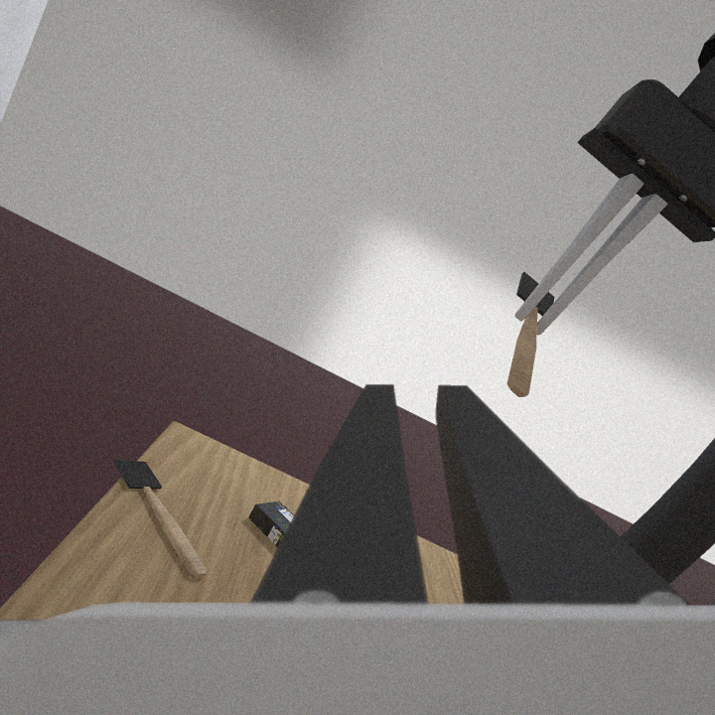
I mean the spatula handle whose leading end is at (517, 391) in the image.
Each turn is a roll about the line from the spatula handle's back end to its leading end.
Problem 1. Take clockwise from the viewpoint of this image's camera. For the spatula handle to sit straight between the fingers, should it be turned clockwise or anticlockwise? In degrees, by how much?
0 degrees

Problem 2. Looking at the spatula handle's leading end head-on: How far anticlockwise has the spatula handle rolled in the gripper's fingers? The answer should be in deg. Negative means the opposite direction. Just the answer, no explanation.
0

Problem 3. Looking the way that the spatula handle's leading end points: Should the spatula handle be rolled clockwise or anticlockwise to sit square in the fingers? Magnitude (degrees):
0 degrees
